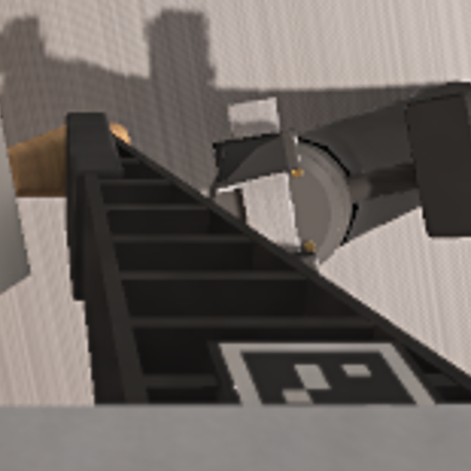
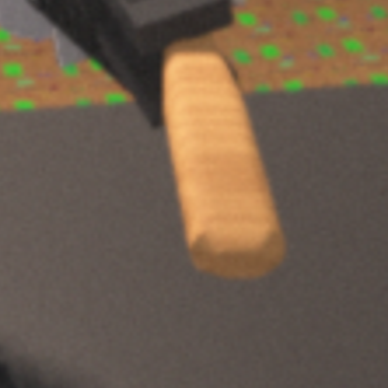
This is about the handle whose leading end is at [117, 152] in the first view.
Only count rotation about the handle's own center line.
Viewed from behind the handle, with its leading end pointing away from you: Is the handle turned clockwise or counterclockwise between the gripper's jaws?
Counterclockwise

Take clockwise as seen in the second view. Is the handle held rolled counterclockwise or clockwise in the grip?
Clockwise

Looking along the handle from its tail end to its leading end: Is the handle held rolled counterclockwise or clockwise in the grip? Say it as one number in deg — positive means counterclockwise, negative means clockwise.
11

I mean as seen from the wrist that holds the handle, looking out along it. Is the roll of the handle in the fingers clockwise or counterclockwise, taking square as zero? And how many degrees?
Counterclockwise, 11°
